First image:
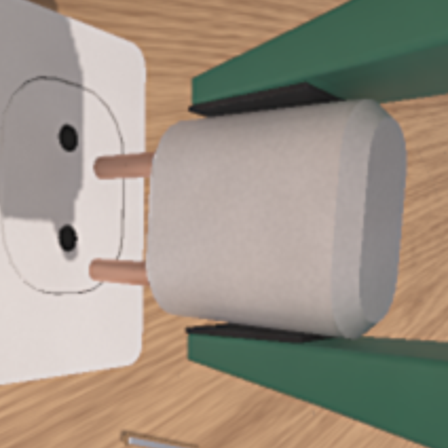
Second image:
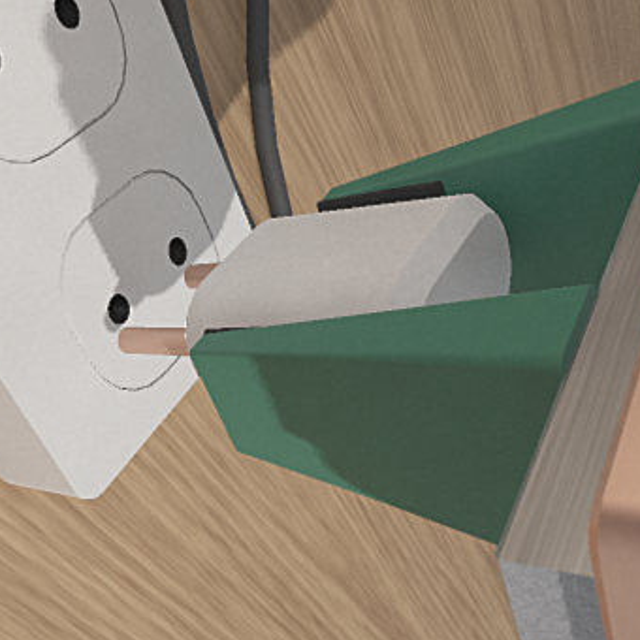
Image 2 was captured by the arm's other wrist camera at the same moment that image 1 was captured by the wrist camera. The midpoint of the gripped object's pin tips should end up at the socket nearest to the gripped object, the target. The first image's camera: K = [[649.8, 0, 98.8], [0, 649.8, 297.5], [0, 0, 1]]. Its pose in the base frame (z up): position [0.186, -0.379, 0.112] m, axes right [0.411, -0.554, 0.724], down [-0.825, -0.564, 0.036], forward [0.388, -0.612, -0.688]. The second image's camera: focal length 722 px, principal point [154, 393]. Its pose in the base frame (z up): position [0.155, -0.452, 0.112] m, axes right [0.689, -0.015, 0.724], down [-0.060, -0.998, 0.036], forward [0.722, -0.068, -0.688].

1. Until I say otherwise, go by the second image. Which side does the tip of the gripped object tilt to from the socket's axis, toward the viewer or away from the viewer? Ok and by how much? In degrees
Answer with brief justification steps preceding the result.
Tip at [159, 307]
50 mm back along its center line: [446, 301]
If it were straight, that would be at [454, 288]
The difference has a component of 7.4 px toward the viewer
At about 3.24 px/mm, that's 7.4 / 3.24 = 2.3 mm
Its back end leans asin(2.3 / 50) = 3° that way, so its tip points away from the viewer
Answer: away, 3°
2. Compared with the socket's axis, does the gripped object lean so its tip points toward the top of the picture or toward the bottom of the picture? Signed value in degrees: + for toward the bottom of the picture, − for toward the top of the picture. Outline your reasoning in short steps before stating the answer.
Tip at [159, 307]
50 mm back along its center line: [446, 301]
If it were straight, that would be at [454, 288]
The difference has a component of 11.3 px toward the bottom of the picture
At about 8.22 px/mm, that's 11.3 / 8.22 = 1.4 mm
Its back end leans asin(1.4 / 50) = 2° that way, so its tip points toward the top of the picture
Answer: -2
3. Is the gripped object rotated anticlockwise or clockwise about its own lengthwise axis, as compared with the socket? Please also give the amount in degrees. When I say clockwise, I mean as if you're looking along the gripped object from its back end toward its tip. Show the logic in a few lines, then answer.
Across its tip, its midline runs from [154, 297] to [164, 317]
Matched to the socket, that would run from [154, 297] to [164, 317]
So it's rolled about 0°
Answer: 0°
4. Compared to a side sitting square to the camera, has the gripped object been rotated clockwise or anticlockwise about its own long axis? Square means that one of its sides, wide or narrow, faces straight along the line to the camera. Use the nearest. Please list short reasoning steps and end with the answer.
Across its tip, its midline runs from [154, 297] to [164, 317]
Square to the camera, that would run from [158, 295] to [159, 319]
So it's rolled about 33° anticlockwise
Answer: anticlockwise
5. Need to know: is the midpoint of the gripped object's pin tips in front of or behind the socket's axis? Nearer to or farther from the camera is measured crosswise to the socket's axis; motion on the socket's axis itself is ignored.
in front
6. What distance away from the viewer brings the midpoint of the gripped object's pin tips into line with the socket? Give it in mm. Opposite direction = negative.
+4.0
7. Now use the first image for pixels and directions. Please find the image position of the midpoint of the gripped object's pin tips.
[97, 219]
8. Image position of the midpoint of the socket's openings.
[68, 188]
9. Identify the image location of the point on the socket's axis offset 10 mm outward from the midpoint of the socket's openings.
[106, 184]
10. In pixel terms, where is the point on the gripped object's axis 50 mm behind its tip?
[363, 221]
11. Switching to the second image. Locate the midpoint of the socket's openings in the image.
[149, 279]
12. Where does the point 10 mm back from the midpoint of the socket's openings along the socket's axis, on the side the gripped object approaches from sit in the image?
[192, 275]
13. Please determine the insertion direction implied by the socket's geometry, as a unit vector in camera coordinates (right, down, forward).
[-0.72, -0.04, 0.69]
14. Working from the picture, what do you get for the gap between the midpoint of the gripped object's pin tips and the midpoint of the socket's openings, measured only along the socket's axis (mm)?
5.5 mm
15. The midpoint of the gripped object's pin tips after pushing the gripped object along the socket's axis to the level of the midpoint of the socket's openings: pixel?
[136, 308]
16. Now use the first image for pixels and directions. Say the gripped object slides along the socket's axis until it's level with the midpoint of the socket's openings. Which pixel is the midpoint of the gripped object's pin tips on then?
[76, 220]
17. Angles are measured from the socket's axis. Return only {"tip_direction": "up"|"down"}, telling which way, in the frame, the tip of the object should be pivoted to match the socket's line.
{"tip_direction": "down"}
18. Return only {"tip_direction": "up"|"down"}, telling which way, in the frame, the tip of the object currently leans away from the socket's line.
{"tip_direction": "up"}
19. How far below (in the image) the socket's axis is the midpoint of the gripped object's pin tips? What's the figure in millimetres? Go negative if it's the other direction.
+6.2
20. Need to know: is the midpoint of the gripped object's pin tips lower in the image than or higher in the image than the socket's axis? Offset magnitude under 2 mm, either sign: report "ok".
lower
